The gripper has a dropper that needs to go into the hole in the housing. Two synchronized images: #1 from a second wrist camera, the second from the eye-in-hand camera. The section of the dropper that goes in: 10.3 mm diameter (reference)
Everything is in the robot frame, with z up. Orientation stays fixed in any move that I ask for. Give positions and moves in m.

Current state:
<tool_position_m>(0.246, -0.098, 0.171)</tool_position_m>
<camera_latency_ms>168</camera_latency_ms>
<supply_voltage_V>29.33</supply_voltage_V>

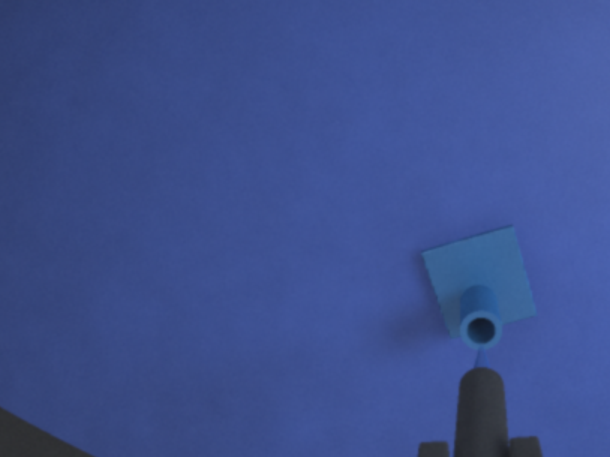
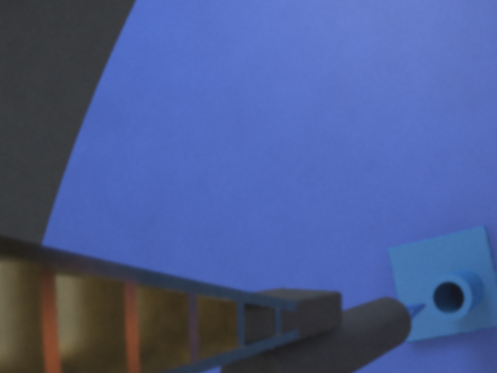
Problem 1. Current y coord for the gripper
-0.098
